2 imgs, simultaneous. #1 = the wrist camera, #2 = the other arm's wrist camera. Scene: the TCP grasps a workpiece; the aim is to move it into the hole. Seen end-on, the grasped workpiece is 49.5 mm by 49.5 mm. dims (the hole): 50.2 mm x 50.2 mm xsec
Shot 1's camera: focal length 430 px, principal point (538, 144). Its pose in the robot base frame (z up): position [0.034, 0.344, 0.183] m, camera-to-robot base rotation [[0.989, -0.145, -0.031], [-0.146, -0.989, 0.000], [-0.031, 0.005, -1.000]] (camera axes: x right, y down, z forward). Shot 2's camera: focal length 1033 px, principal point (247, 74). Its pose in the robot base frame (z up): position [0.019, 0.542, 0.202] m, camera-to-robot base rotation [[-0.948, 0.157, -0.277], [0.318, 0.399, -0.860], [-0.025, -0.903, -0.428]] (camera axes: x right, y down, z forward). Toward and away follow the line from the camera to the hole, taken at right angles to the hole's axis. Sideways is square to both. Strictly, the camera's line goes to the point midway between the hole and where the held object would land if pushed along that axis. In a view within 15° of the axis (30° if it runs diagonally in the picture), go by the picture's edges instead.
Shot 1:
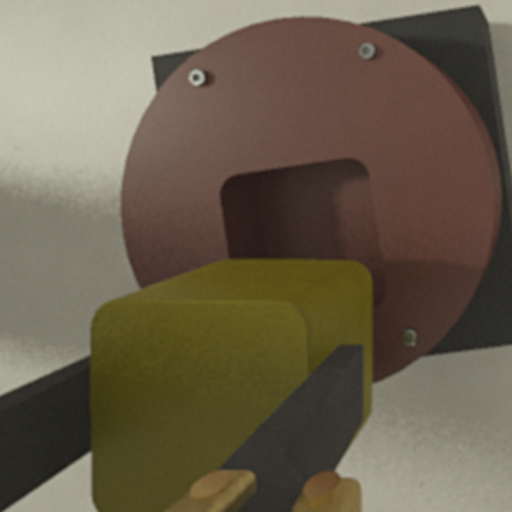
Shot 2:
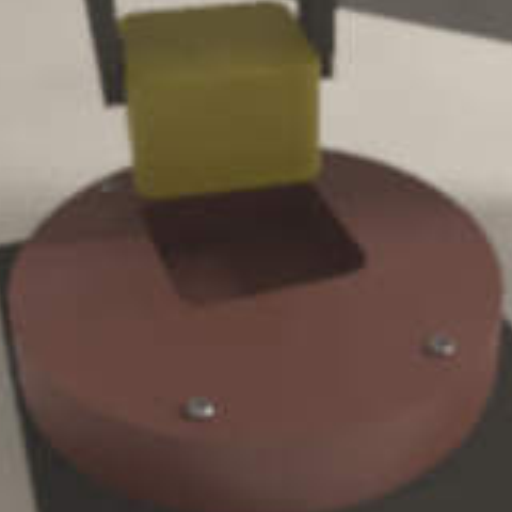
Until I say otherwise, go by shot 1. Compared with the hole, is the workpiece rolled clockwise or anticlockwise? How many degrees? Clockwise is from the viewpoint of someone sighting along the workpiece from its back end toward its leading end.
Clockwise, 8°

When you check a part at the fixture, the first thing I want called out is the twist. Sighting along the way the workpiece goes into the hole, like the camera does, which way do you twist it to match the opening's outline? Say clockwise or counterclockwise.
counterclockwise

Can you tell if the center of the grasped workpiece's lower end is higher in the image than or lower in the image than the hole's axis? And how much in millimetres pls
Lower, 25.1 mm

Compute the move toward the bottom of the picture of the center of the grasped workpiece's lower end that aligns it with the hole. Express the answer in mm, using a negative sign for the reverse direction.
-25.1
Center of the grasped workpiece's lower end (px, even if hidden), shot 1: (290, 342)
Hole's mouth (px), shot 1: (302, 242)
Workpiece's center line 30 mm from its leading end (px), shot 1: (209, 404)
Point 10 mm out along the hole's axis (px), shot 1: (283, 249)
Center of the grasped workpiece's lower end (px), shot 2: (218, 146)
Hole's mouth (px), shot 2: (249, 234)
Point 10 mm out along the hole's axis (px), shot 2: (248, 202)
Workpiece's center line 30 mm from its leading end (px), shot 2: (214, 49)
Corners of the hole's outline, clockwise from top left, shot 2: (136, 205), (303, 172), (376, 268), (183, 312)
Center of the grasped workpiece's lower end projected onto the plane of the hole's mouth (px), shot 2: (219, 184)
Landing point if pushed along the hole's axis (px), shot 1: (314, 324)
